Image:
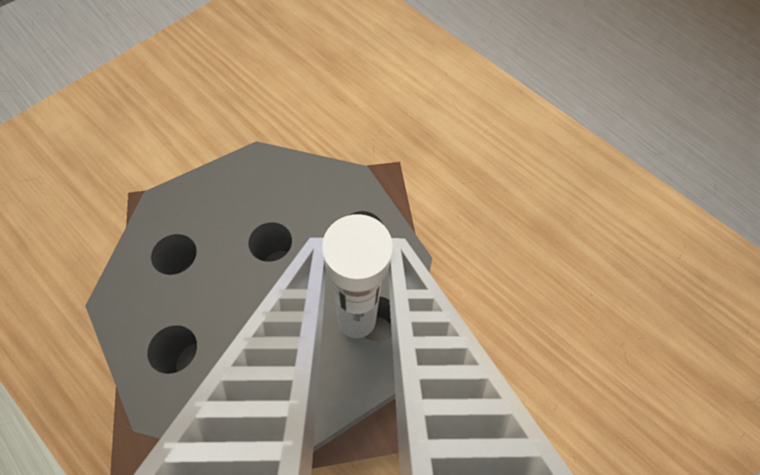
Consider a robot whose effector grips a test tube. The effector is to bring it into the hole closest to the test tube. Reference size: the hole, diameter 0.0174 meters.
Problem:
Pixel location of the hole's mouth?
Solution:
(377, 318)
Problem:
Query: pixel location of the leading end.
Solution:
(356, 320)
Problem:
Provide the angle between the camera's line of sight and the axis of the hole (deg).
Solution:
15.1°
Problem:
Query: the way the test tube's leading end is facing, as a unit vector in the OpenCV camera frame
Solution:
[-0.05, 0.42, 0.91]
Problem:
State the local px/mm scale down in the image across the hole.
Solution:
2.6
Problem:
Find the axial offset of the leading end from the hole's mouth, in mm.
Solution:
5 mm
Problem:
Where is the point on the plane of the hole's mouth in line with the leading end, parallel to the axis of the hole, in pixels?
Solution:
(356, 324)
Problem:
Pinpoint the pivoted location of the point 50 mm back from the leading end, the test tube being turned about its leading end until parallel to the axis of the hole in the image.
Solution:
(357, 272)
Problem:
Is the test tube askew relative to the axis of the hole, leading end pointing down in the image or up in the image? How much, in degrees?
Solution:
0.0°
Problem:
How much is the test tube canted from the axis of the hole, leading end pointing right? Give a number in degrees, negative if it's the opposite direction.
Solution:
0.0
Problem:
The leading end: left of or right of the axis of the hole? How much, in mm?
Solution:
left, 8 mm
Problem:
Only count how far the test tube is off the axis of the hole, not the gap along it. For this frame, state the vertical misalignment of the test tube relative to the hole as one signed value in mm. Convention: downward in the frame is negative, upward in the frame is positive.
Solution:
-2 mm
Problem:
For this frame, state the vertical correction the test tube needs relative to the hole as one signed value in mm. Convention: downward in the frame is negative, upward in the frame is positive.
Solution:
+2 mm
